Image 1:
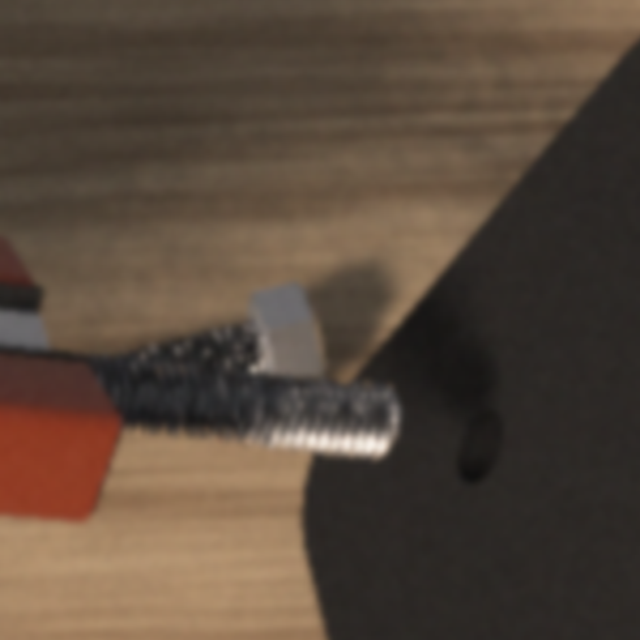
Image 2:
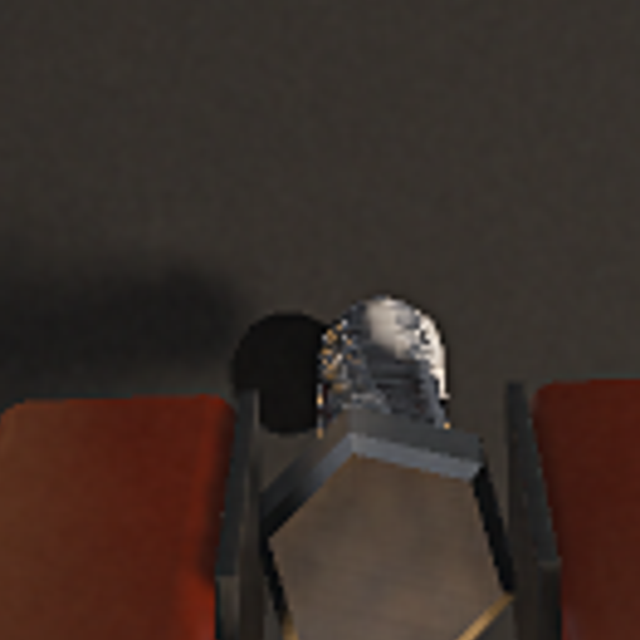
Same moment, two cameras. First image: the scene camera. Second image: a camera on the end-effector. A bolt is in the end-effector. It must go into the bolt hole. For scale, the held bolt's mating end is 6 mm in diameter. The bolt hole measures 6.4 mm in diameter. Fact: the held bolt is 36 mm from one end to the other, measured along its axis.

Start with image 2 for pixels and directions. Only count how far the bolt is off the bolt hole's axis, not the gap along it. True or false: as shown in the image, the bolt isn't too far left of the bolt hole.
True

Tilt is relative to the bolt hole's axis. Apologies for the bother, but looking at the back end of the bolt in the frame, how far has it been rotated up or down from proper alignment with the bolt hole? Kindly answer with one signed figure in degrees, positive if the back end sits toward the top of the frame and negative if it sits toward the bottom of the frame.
-12°

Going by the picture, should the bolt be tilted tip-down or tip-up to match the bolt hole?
tip-down

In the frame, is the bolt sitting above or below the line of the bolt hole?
Above

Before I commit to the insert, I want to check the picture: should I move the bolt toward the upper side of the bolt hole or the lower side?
Move it toward the lower side in the picture.

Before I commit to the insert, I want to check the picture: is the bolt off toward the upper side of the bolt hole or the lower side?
It's off toward the upper side in the picture.
